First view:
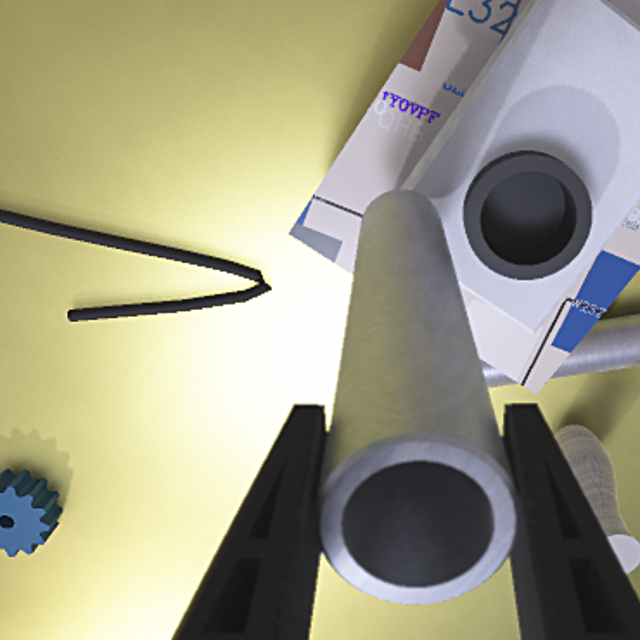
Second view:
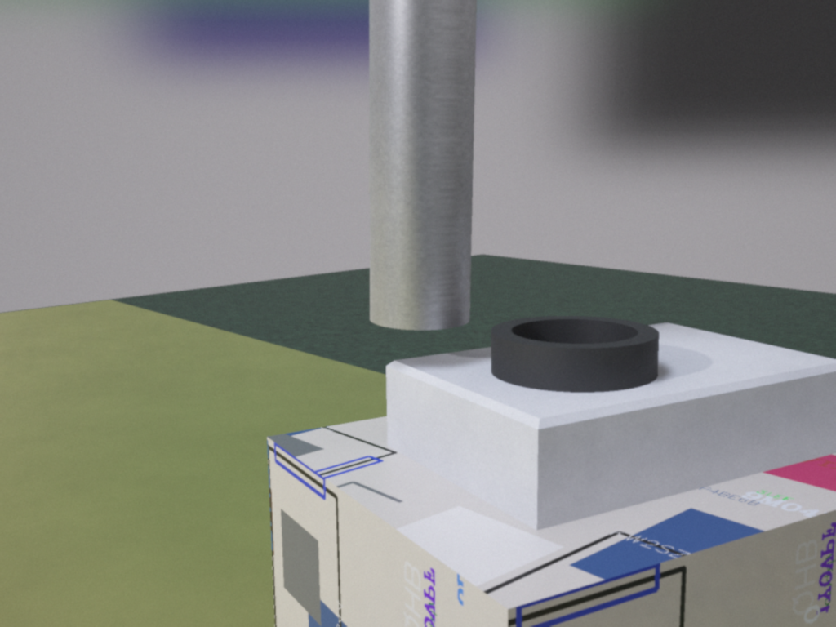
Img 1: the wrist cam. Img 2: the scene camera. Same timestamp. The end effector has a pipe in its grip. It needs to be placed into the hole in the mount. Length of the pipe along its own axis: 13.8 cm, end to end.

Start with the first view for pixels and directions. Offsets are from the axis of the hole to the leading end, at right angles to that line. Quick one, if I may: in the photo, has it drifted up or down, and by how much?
Down, 3.0 mm
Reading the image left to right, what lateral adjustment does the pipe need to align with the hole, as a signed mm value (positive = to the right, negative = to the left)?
+38.1 mm
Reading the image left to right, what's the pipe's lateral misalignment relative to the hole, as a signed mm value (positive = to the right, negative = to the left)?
-38.1 mm
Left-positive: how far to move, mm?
-38.1 mm
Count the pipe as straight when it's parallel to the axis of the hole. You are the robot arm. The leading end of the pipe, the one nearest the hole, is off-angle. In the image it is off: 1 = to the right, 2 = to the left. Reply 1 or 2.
2
